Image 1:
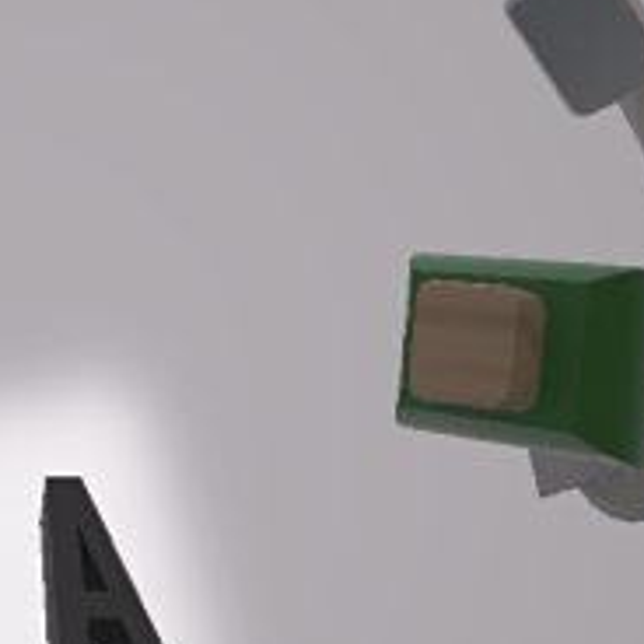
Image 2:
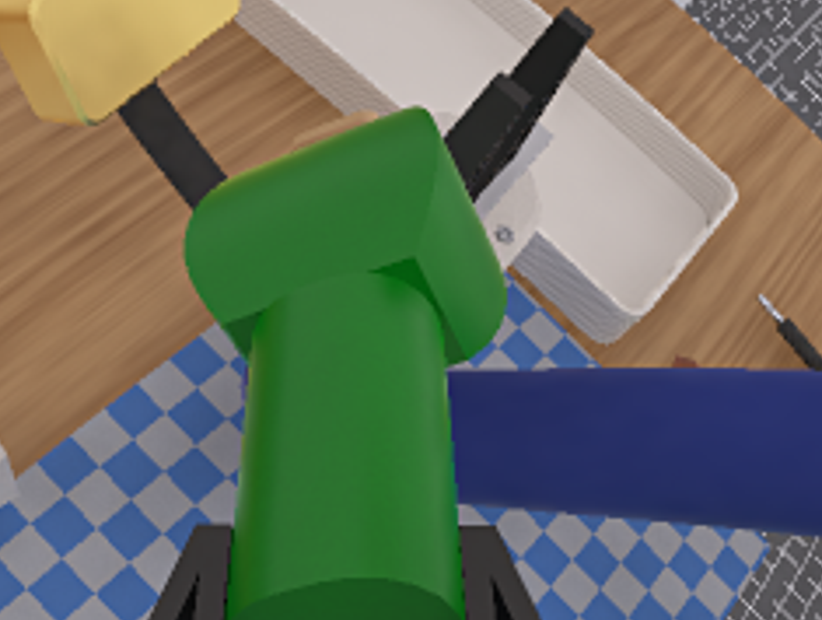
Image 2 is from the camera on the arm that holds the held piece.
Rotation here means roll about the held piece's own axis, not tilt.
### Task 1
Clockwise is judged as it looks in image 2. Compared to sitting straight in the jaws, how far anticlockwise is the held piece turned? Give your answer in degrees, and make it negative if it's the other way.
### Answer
25
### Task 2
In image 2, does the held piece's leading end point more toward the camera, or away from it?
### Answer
Away
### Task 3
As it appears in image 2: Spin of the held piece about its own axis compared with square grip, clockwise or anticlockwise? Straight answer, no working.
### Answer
Anticlockwise
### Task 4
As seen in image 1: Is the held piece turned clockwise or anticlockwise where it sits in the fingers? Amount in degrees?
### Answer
Clockwise, 25°
